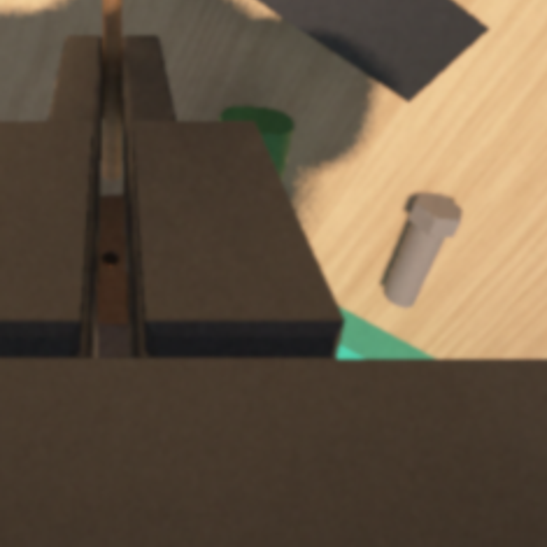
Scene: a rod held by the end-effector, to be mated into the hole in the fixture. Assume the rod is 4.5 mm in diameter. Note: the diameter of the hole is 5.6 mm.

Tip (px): [112, 177]
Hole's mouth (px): [110, 258]
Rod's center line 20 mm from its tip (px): [112, 109]
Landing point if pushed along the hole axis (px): [100, 279]
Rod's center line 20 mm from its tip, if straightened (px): [119, 112]
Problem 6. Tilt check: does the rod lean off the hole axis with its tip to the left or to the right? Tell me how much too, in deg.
5.2° right
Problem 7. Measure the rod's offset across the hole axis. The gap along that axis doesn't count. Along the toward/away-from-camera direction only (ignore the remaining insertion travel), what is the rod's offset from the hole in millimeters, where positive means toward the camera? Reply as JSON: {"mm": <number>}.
{"mm": 9}
